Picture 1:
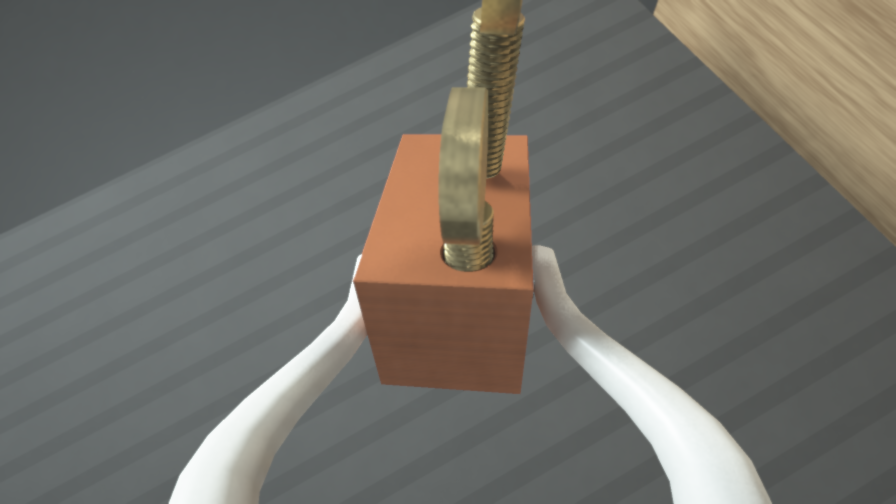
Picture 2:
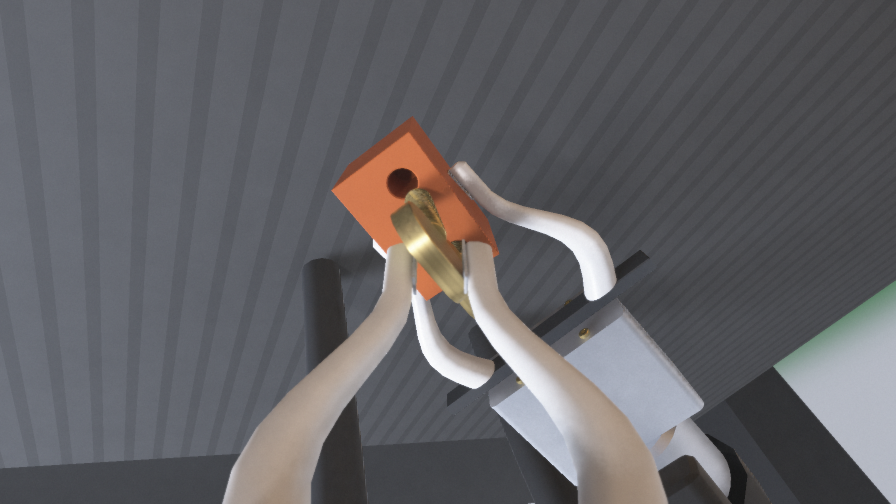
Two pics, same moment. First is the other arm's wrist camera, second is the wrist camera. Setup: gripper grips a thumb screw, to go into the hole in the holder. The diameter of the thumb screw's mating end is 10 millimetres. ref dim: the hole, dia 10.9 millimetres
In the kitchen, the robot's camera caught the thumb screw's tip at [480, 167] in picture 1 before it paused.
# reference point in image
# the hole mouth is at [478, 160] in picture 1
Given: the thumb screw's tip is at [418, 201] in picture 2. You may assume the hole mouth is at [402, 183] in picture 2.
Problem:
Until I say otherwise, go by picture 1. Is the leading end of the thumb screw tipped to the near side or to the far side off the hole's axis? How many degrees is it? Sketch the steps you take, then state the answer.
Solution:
If it were straight, the thumb screw would be seen about 57° from end-on
It's seen about 53° from end-on
Its rear end leans 57 - 53 = 4° to the near side, so its leading end points to the far side
Answer: 4° to the far side

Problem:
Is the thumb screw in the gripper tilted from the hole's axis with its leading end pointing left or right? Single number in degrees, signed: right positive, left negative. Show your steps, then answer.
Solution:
Leading end at [480, 167]
30 mm back along its center line: [495, 41]
If it were straight, that would be at [481, 36]
The difference has a component of 14.2 px right
At about 5.21 px/mm, that's 14.2 / 5.21 = 2.7 mm
Its rear end leans asin(2.7 / 30) = 5° that way, so its leading end points left
Answer: -5

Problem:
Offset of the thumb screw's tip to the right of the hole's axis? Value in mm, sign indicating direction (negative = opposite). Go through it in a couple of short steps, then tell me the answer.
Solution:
Leading end at [480, 167], hole at [478, 160]
Gap along the axis ≈ 2.8 mm
Pushed straight in, it lands at [480, 177]
Its miss has a component of 2.7 px right
Scale that way ≈ 4.01 px/mm
Offset = 2.7 / 4.01 = 0.7 mm
Answer: 0.7

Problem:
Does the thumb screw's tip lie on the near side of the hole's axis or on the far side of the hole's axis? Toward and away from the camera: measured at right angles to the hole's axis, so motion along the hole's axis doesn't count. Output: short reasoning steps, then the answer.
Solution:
Picture 1: leading end at [480, 167], hole at [478, 160]
Picture 2: leading end at [418, 201], hole at [402, 183]
Let g be the gap along the axis, d the offset away from picture 1's camera, and s the offset to the right in picture 1
s ≈ 0.7 mm
In picture 1 it looks -1.7 mm out along the axis: 0.85 g + 0.53 d = -1.7
In picture 2 it looks 4.9 mm out along the axis: 0.28 g - 0.61 d - 0.75 s = 4.9
Solving: g = 2.8 mm, d = -7.6 mm
Answer: near side
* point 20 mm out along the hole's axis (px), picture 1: [478, 83]
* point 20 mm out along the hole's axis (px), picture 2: [399, 200]
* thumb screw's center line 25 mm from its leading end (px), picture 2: [426, 226]
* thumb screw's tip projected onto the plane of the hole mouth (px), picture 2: [418, 198]
